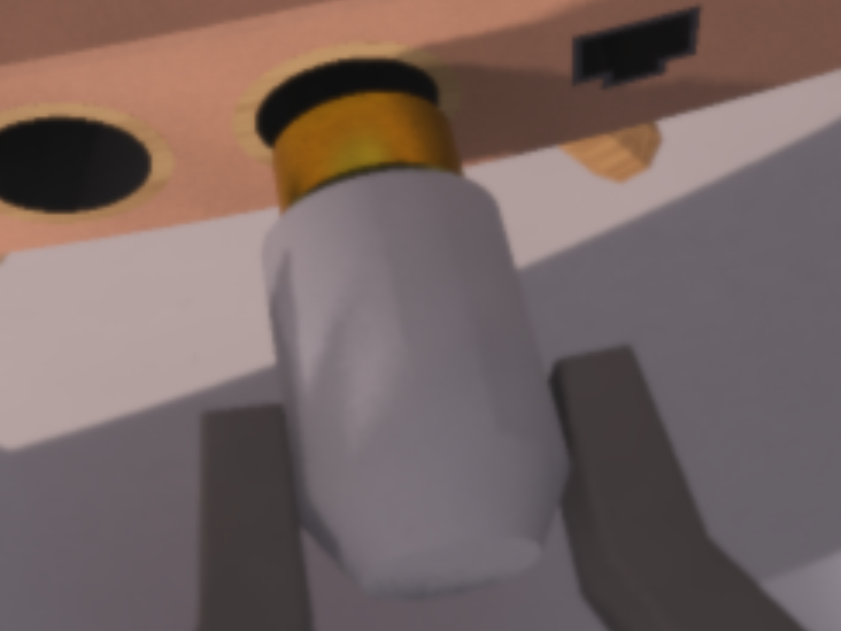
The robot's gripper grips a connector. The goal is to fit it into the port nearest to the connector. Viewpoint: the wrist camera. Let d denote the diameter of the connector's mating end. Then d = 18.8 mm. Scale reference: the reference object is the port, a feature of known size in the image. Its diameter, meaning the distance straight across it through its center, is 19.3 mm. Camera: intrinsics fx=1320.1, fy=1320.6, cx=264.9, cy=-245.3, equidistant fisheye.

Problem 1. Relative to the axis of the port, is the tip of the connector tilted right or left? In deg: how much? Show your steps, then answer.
Tip at (358, 129)
30 mm back along its center line: (412, 384)
If it were straight, that would be at (409, 393)
The difference has a component of 4.5 px right
At about 11.1 px/mm, that's 4.5 / 11.1 = 0.4 mm
Its back end leans asin(0.4 / 30) = 1° that way, so its tip points left
Final answer: left, 1°
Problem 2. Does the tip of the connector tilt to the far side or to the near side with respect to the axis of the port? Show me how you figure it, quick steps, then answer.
Tip at (358, 129)
30 mm back along its center line: (412, 384)
If it were straight, that would be at (409, 393)
The difference has a component of 7.2 px to the near side
At about 3.91 px/mm, that's 7.2 / 3.91 = 1.8 mm
Its back end leans asin(1.8 / 30) = 3° that way, so its tip points to the far side
Final answer: far side
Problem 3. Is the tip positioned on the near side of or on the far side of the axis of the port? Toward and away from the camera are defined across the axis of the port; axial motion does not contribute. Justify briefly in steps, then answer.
Tip at (358, 129), port at (347, 112)
Gap along the axis ≈ 0.6 mm
Pushed straight in, it lands at (357, 124)
Its miss has a component of 13.6 px to the far side
Scale that way ≈ 5.29 px/mm
Offset = 13.6 / 5.29 = 2.6 mm
Final answer: far side
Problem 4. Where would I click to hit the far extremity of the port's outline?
(357, 160)
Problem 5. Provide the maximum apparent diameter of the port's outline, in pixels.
187 px
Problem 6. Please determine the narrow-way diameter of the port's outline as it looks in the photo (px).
103 px
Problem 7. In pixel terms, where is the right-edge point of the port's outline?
(440, 94)
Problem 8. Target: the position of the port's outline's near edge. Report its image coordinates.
(337, 59)
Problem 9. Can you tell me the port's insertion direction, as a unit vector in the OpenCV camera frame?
[-0.11, -0.64, 0.76]
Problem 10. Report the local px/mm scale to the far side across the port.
5.4
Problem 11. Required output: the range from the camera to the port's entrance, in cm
13.7 cm
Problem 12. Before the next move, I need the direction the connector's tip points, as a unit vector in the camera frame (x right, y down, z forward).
[-0.12, -0.59, 0.80]
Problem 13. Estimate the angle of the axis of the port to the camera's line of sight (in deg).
56°
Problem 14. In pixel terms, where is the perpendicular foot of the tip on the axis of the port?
(348, 117)
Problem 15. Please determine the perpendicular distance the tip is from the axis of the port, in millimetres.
2.7 mm
